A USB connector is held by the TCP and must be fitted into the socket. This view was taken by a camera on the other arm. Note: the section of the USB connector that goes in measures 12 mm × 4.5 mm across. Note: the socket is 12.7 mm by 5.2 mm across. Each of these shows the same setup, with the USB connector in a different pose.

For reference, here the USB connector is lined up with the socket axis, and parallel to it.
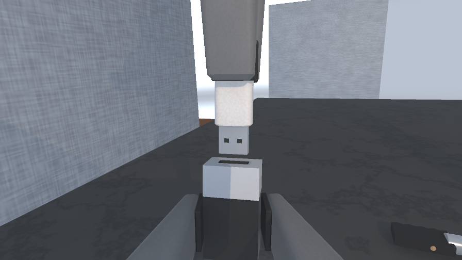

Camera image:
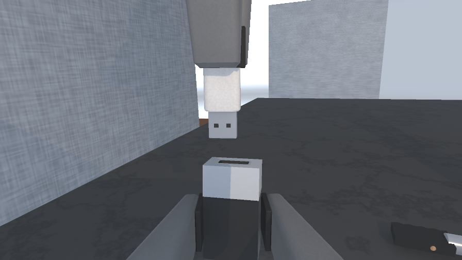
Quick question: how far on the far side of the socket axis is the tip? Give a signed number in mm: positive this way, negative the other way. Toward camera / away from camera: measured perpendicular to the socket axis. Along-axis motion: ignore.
6

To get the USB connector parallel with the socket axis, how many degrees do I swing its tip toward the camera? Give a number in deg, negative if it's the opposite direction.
5

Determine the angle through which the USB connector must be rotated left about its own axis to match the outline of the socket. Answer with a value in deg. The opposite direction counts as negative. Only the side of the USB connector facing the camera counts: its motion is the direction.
6

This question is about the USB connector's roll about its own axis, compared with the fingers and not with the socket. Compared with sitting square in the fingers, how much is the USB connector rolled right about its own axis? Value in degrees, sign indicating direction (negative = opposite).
6

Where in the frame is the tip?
[223, 137]

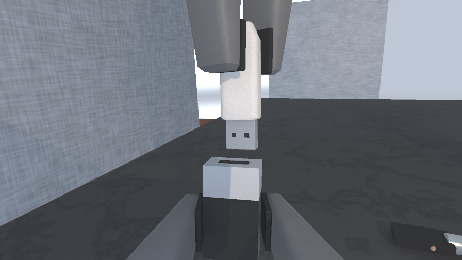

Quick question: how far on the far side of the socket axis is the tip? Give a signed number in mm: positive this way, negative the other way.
-4

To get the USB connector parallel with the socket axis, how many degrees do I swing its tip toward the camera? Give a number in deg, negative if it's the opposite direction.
0

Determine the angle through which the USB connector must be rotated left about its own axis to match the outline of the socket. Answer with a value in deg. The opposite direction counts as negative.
-8

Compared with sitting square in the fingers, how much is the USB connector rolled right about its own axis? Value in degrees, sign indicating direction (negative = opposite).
27

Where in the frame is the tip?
[242, 148]

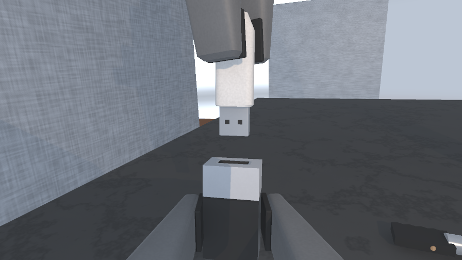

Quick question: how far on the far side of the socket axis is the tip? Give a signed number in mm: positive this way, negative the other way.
0

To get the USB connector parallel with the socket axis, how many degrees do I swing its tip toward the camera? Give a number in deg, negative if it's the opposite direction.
0

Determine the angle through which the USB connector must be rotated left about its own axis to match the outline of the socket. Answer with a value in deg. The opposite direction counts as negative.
0

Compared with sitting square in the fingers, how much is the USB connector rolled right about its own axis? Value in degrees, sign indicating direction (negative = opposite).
22

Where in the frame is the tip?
[234, 135]
